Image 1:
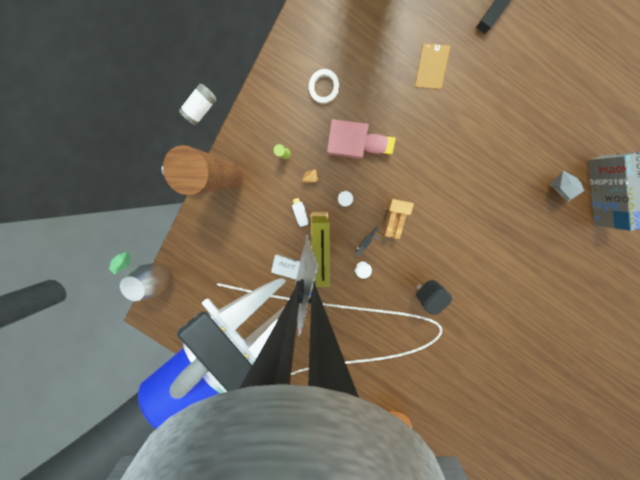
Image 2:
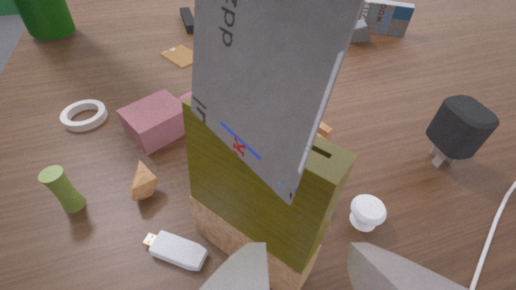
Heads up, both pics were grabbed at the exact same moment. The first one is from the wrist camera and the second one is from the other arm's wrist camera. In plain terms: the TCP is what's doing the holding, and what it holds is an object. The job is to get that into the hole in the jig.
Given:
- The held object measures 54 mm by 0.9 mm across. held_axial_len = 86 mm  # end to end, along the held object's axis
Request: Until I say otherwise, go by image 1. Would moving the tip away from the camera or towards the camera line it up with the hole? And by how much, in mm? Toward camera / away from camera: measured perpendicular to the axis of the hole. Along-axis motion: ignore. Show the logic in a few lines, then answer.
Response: Image 1: tip at (301, 259), hole at (322, 255)
Image 2: tip at (233, 150), hole at (265, 124)
Let g be the gap along the axis, d the offset away from image 1's camera, and s the offset to the right in image 1
s ≈ -22.6 mm
In image 1 it looks 0.2 mm out along the axis: 0.3 g + 0.94 d + 0.15 s = 0.2
In image 2 it looks -9.8 mm out along the axis: 0.81 g - 0.31 d + 0.5 s = -9.8
Solving: g = 3.0 mm, d = 2.9 mm
Answer: Towards, 2.9 mm
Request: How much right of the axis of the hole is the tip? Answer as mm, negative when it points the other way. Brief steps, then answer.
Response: Tip at (301, 259), hole at (322, 255)
Gap along the axis ≈ 3.0 mm
Pushed straight in, it lands at (301, 258)
Its miss has a component of 21.6 px left
Scale that way ≈ 0.96 px/mm
Offset = 21.6 / 0.96 = 22.5 mm
Answer: -22.5
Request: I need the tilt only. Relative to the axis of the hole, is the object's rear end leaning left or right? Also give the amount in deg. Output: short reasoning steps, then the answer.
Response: Tip at (301, 259)
50 mm back along its center line: (304, 280)
If it were straight, that would be at (298, 278)
The difference has a component of 6.1 px right
At about 1.21 px/mm, that's 6.1 / 1.21 = 5.0 mm
Its rear end leans asin(5.0 / 50) = 6° that way, so its tip points left
Answer: Right, 6°
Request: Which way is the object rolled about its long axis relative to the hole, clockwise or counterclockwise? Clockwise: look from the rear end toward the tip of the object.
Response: Clockwise
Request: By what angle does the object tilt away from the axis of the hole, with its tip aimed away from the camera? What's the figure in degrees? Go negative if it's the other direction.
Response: -2
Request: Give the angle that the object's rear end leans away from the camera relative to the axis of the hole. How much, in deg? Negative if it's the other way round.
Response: 2
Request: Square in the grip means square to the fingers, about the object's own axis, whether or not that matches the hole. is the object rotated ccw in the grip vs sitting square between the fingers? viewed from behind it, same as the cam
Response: no
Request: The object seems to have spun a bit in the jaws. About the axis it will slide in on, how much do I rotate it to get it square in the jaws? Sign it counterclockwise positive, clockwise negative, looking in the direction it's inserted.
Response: 14°
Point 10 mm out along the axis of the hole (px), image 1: (323, 258)
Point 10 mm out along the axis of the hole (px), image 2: (268, 102)
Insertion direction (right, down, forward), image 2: [-0.09, 0.76, 0.65]
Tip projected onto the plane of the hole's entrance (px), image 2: (232, 156)
